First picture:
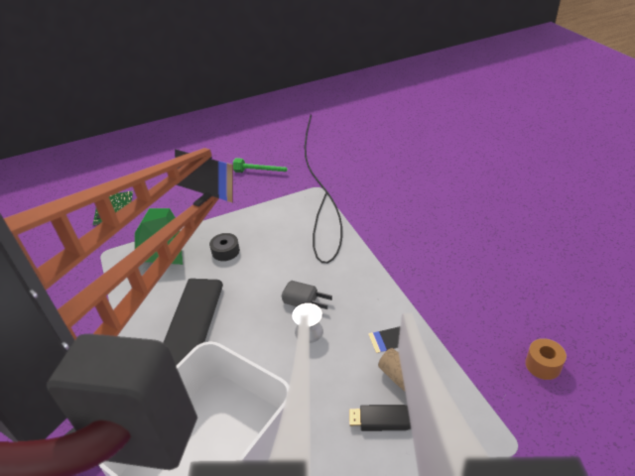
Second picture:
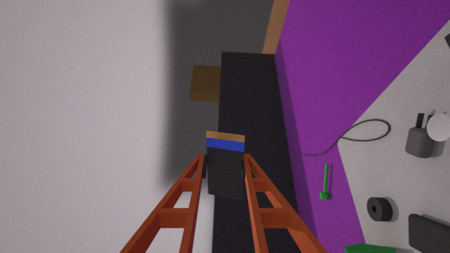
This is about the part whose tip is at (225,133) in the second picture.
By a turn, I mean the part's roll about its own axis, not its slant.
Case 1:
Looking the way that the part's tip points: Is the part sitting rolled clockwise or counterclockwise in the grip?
counterclockwise
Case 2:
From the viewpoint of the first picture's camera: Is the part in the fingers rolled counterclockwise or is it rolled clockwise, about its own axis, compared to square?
clockwise
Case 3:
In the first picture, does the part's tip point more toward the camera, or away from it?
toward
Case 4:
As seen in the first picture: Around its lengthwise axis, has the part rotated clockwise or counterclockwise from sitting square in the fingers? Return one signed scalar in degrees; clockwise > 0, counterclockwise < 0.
+17
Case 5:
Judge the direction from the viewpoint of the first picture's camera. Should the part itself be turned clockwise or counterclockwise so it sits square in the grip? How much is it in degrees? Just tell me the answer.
counterclockwise, 17°
